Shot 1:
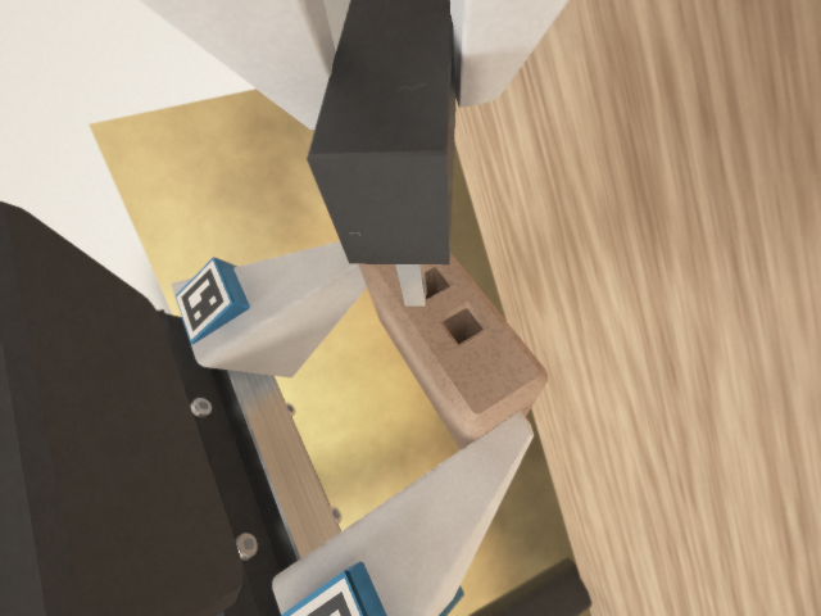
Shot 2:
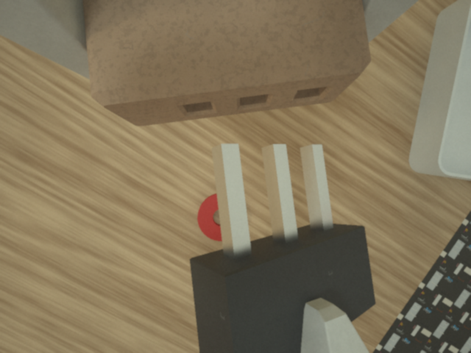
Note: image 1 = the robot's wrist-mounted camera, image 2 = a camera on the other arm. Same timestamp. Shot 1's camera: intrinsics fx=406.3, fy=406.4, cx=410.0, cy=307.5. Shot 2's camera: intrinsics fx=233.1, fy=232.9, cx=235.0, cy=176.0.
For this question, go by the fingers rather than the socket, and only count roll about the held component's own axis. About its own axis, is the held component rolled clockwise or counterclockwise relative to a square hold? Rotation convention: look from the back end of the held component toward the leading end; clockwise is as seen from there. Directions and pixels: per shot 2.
clockwise
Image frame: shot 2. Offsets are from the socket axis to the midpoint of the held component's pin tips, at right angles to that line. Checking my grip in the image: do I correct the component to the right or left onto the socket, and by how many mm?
Left, 2.9 mm
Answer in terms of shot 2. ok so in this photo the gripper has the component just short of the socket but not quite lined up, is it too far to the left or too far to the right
too far to the right
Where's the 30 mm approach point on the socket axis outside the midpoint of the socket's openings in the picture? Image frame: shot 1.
x=419, y=171
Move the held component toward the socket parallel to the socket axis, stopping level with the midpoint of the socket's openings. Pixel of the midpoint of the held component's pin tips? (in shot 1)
x=424, y=270
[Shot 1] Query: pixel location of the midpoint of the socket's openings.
x=430, y=280
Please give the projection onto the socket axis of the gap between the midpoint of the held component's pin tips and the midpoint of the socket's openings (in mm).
9.7
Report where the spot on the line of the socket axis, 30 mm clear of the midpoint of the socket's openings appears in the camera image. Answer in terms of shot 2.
x=271, y=244
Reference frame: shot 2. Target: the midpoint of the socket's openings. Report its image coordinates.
x=254, y=102
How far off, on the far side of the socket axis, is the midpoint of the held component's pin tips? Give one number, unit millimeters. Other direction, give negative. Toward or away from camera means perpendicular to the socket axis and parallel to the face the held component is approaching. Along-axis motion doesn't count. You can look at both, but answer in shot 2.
+0.5
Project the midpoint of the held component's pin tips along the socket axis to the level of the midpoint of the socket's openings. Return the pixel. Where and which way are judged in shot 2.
x=267, y=101
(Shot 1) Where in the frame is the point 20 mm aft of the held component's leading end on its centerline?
x=410, y=160
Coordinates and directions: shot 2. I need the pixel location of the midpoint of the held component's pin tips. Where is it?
x=273, y=146
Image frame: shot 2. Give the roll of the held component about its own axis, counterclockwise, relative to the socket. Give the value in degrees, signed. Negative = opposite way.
-35
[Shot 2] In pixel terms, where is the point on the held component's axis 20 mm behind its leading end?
x=285, y=241
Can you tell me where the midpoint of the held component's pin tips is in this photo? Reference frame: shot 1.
x=420, y=242
